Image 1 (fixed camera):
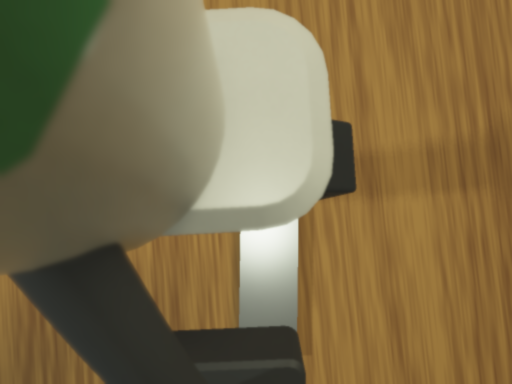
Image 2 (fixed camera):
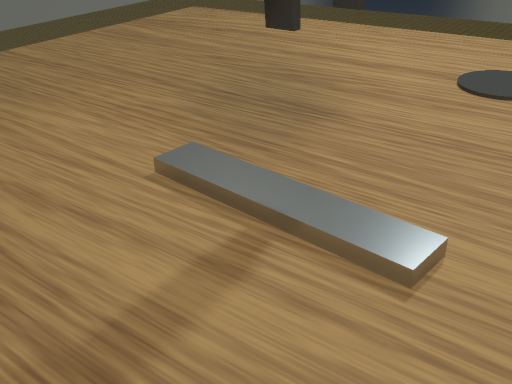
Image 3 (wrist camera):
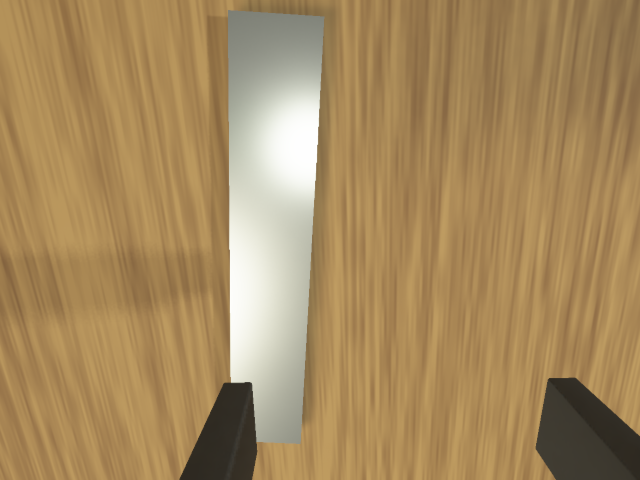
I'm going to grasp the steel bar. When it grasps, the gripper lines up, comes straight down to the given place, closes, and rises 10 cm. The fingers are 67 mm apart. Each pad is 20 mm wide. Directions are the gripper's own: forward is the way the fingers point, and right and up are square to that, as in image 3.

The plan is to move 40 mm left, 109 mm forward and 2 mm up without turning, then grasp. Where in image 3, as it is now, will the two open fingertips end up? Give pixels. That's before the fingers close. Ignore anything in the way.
(207, 257) and (342, 255)

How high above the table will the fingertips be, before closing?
7 mm

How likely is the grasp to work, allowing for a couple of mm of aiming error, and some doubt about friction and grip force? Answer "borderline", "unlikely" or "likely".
likely
